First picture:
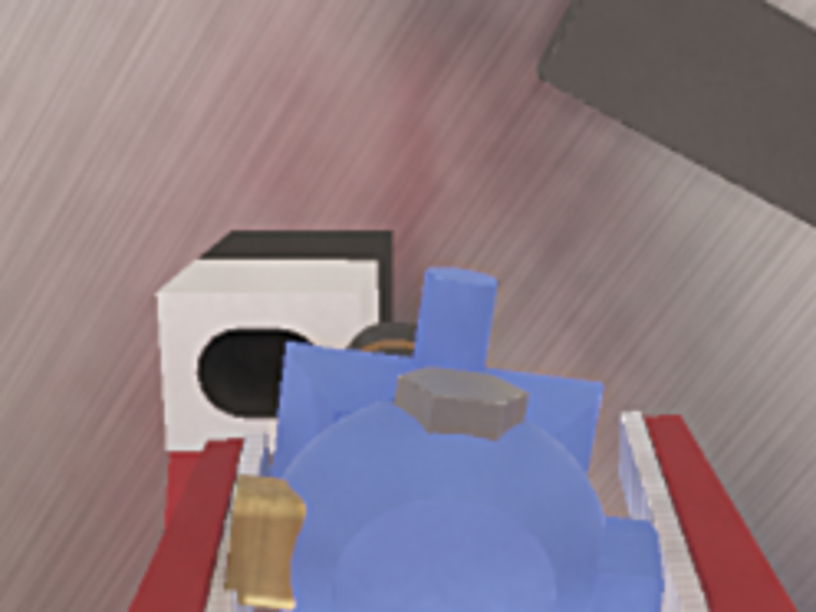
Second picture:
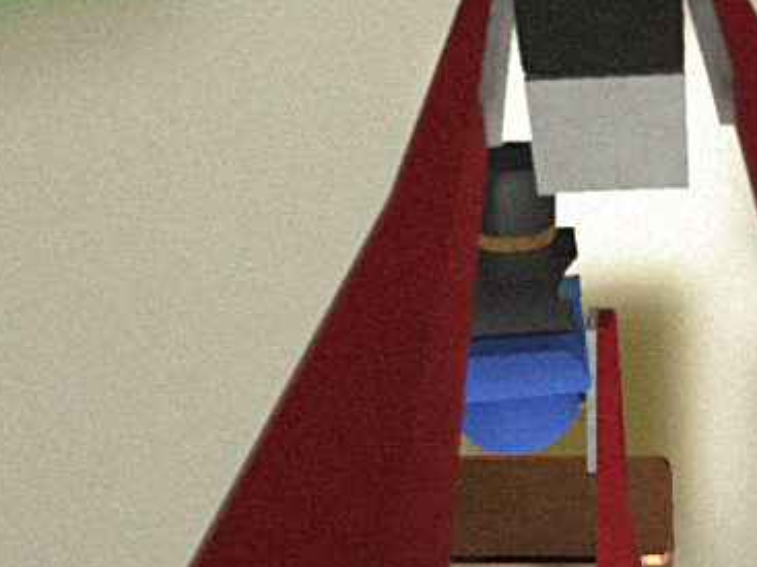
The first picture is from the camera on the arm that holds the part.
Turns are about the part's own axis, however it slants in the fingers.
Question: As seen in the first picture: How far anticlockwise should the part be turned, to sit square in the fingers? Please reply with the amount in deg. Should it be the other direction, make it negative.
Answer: 11
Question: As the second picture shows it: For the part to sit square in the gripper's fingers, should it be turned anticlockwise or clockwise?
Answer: clockwise
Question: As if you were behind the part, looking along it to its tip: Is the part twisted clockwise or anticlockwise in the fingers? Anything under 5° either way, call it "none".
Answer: clockwise
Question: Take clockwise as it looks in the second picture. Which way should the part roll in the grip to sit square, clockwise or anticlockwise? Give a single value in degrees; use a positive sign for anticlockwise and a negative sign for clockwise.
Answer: -11
